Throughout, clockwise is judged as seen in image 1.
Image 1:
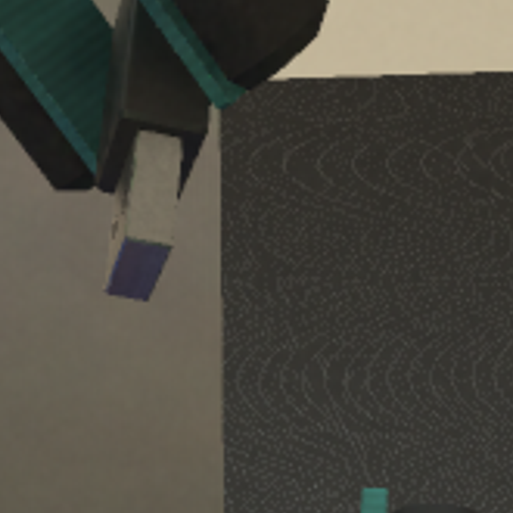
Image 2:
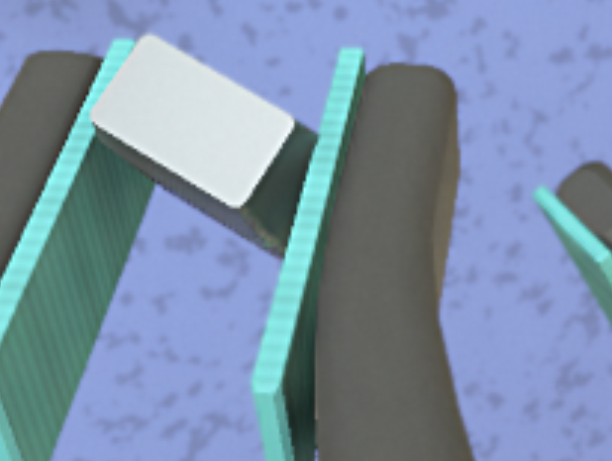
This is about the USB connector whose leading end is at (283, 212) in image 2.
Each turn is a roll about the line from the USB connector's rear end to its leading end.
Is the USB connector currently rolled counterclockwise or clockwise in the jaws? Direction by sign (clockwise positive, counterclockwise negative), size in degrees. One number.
-28
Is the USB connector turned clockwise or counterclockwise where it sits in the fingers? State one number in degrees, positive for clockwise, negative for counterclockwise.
-28
